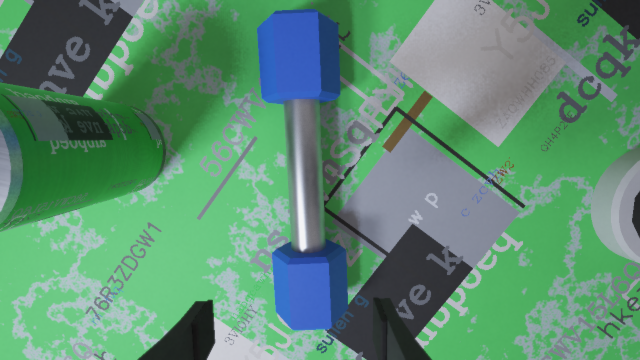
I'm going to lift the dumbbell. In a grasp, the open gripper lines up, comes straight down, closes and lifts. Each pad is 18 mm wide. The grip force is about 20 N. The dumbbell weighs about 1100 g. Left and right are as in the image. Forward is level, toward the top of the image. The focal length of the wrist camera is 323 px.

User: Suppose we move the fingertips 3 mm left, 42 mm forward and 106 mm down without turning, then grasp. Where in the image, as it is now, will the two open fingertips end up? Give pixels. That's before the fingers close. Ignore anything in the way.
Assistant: (255, 177) and (343, 176)

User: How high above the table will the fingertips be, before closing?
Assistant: 20 mm

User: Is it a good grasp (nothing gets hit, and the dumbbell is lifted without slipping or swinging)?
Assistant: Yes.

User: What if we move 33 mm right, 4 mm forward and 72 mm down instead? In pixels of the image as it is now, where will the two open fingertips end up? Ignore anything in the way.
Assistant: (307, 247) and (407, 246)

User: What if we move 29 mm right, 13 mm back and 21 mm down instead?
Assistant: (295, 322) and (429, 320)
